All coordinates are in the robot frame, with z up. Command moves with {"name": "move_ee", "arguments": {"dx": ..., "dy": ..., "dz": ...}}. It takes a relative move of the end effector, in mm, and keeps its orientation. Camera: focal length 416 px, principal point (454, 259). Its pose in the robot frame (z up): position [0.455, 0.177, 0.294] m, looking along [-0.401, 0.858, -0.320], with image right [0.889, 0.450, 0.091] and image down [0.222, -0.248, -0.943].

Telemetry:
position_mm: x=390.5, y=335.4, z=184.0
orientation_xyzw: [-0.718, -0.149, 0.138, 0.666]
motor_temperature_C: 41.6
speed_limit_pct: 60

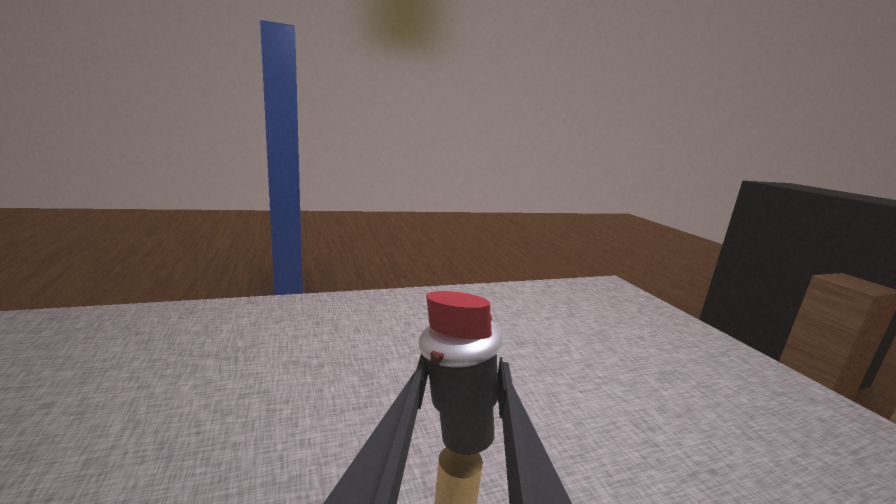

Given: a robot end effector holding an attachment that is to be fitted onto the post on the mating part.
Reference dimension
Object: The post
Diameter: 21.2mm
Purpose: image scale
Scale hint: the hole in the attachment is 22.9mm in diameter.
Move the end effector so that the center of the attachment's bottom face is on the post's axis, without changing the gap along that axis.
{"name": "move_ee", "arguments": {"dx": 0.2, "dy": -6.8, "dz": 0.0}}
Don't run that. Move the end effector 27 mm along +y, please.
{"name": "move_ee", "arguments": {"dx": 0.0, "dy": 27.0, "dz": 0.0}}
